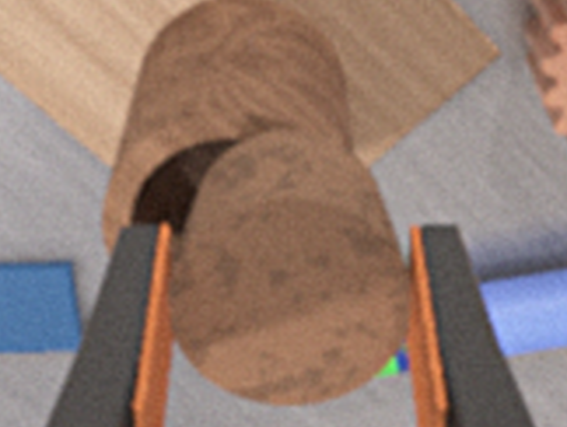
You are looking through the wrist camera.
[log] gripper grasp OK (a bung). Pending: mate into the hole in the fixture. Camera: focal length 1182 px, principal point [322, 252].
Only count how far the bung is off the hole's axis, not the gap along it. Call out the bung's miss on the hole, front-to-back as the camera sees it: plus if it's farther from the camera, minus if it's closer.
-4.9 mm

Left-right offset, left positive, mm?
-7.9 mm

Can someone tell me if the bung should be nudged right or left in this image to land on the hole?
It should be nudged left.

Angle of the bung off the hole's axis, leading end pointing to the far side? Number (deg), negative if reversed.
1.2
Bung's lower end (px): [289, 216]
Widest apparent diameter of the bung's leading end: 187 px
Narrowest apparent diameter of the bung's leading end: 164 px
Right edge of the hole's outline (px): [334, 234]
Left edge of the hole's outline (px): [129, 226]
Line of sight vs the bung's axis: 28.5°
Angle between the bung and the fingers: 6.4°
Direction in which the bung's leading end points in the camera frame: [-0.03, -0.50, 0.86]
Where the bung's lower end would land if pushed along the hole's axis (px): [289, 202]
